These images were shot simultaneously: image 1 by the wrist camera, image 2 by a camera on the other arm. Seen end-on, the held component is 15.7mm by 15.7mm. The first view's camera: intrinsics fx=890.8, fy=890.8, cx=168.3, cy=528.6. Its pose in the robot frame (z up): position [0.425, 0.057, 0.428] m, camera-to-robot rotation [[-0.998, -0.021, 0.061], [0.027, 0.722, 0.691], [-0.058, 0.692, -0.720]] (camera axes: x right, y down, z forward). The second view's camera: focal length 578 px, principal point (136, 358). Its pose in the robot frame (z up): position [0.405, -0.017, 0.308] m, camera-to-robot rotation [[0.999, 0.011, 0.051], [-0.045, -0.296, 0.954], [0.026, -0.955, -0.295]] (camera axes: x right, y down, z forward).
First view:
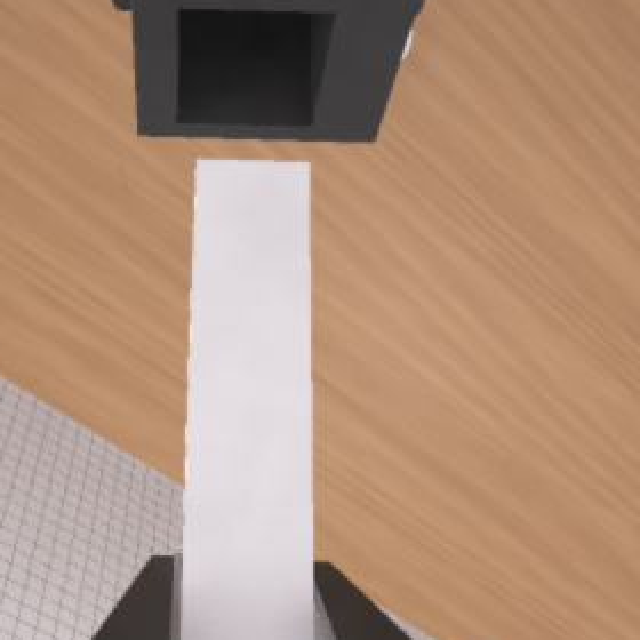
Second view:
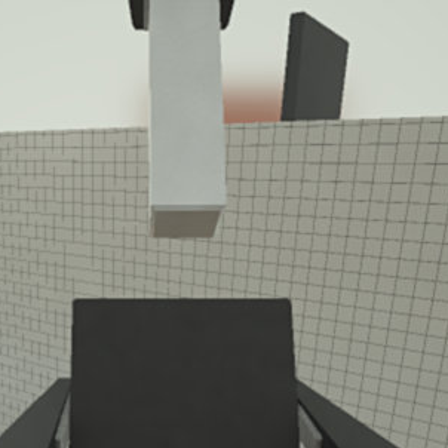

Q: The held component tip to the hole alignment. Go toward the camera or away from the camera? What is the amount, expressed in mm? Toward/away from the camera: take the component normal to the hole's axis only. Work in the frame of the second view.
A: 0.0 mm
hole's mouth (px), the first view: (249, 72)
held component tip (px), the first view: (248, 191)
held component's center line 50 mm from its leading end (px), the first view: (243, 514)
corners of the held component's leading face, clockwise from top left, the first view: (203, 158), (301, 161), (288, 221), (200, 218)
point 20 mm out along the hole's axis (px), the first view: (248, 181)
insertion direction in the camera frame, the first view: [0.04, -0.96, 0.29]
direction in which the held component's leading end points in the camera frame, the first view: [0.04, -0.96, 0.29]
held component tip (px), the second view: (185, 225)
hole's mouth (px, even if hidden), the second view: (187, 320)
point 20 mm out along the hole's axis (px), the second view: (185, 232)
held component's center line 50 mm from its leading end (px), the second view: (181, 31)
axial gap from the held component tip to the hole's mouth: 21.7 mm
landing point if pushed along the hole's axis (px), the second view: (187, 320)
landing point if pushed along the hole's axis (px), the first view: (249, 72)
